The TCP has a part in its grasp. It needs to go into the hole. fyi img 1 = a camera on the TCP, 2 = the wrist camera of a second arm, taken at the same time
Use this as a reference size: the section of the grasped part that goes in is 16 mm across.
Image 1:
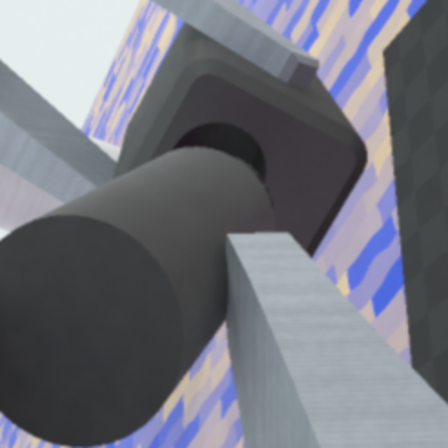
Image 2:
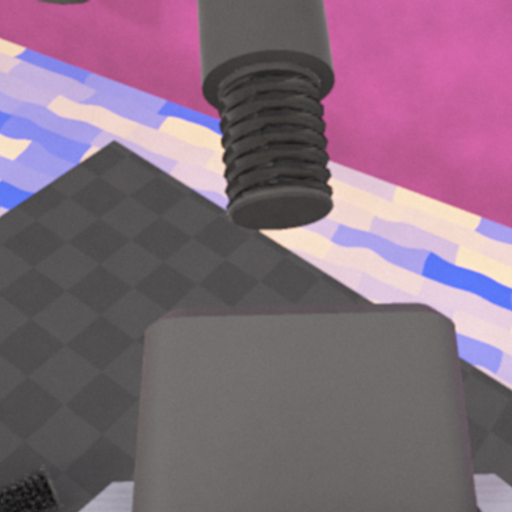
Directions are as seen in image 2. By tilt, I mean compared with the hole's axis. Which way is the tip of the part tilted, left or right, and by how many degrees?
Right, 5 degrees
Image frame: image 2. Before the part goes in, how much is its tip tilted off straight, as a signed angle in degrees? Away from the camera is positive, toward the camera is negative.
+14°
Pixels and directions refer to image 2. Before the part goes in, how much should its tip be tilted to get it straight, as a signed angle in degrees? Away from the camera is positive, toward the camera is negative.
-14°
